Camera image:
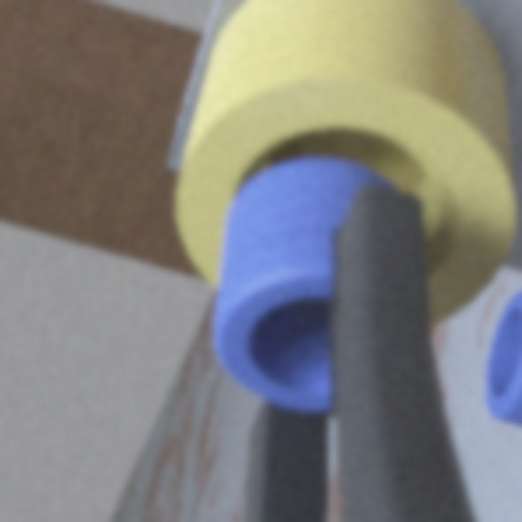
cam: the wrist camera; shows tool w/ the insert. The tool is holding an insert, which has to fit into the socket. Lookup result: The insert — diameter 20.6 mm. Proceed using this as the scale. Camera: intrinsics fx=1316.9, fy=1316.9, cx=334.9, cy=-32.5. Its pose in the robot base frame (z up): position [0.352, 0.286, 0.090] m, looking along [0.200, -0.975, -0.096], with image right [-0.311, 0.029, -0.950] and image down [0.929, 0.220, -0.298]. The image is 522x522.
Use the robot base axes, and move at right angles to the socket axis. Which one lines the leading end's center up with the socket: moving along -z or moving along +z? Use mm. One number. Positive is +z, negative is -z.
-2.4

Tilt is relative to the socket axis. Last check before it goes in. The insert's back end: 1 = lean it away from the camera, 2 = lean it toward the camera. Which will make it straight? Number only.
2

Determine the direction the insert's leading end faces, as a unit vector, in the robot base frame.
[-0.35, -0.94, 0.08]

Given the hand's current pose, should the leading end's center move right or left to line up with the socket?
Right

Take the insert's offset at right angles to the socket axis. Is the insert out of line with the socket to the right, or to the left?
left

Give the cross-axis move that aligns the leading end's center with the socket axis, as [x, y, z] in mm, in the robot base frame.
[0.0, 0.0, -2.4]

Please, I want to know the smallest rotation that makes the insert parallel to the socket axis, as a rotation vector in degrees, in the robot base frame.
[4, -1, 3]

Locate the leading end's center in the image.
[321, 231]

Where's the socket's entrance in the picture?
[344, 218]

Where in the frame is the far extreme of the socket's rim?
[336, 288]

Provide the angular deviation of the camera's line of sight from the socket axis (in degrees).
40°

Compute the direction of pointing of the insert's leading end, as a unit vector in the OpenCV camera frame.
[0.01, -0.55, 0.84]

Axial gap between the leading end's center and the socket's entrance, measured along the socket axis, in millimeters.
3.2 mm

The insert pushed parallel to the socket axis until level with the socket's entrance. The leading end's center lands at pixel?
[324, 212]

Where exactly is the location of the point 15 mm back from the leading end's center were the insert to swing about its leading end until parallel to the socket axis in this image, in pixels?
[310, 333]
